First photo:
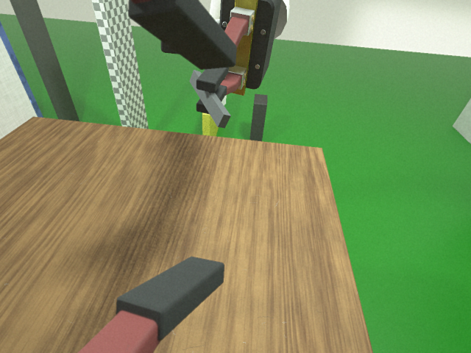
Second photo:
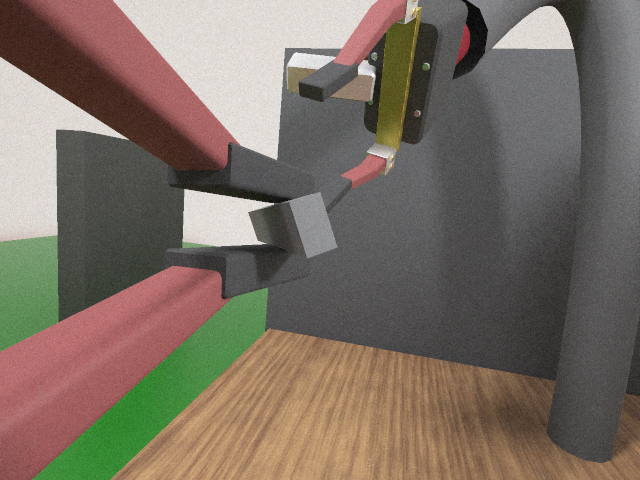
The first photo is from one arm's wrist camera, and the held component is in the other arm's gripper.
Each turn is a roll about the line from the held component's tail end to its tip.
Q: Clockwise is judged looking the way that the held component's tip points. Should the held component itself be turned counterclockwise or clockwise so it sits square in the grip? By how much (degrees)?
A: 21° clockwise
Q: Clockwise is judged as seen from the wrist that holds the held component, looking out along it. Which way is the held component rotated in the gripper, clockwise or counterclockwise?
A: Counterclockwise
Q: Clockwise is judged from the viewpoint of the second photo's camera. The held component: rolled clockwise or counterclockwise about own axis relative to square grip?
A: Counterclockwise
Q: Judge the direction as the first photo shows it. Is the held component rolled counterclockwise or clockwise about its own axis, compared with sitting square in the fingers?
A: Clockwise
